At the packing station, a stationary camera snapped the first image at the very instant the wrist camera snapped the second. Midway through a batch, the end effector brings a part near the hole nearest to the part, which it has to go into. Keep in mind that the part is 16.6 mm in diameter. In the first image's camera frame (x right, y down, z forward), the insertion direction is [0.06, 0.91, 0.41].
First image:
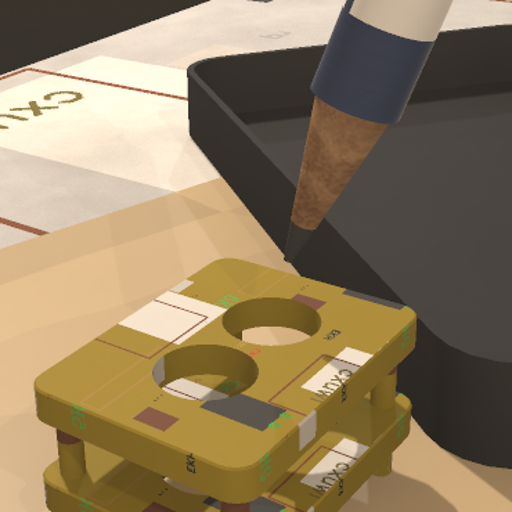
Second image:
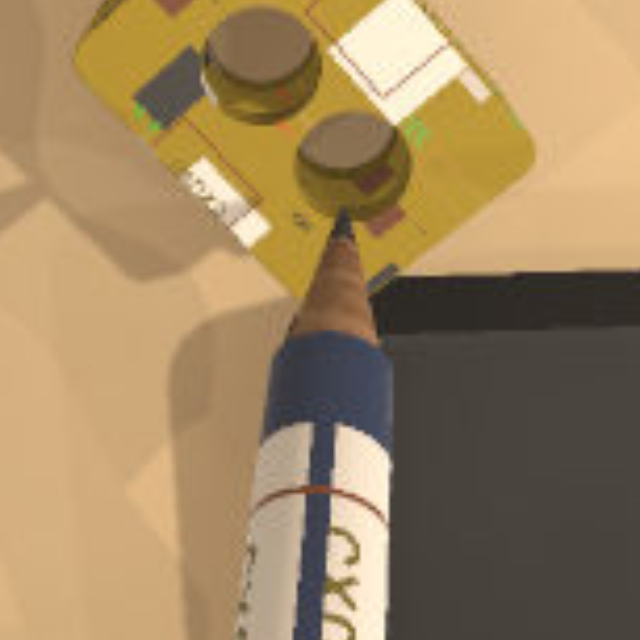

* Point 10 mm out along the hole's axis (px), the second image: (357, 188)
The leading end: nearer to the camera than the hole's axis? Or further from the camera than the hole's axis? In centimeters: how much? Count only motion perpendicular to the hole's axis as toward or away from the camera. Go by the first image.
0.14 cm nearer
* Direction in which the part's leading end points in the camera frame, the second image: [0.10, -0.66, 0.74]
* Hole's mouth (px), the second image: (352, 167)
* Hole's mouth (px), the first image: (271, 320)
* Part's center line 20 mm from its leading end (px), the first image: (327, 168)
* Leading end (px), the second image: (344, 212)
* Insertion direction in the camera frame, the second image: [0.00, -0.38, 0.93]
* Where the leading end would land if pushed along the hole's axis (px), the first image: (287, 324)
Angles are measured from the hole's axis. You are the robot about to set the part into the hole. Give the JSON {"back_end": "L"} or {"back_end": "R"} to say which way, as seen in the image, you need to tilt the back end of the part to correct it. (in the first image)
{"back_end": "L"}
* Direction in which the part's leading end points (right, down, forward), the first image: [-0.28, 0.85, 0.45]
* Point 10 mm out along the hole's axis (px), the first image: (271, 275)
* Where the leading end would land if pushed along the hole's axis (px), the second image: (338, 182)
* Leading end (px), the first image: (287, 260)
